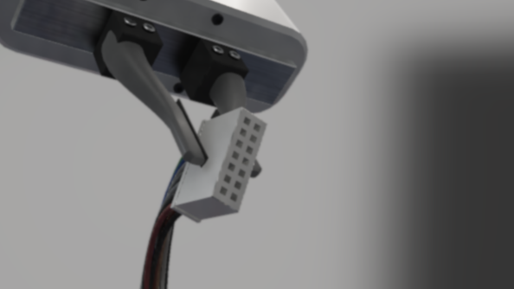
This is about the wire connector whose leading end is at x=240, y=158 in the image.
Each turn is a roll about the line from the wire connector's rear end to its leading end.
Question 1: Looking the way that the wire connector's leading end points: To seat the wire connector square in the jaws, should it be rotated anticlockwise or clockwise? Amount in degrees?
Clockwise, 17 degrees
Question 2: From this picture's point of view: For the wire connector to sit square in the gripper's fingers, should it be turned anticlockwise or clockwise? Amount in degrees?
Anticlockwise, 17 degrees
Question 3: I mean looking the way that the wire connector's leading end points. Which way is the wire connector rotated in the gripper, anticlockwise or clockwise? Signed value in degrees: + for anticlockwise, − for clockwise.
17
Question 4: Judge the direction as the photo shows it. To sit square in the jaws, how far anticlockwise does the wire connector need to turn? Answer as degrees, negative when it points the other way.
17
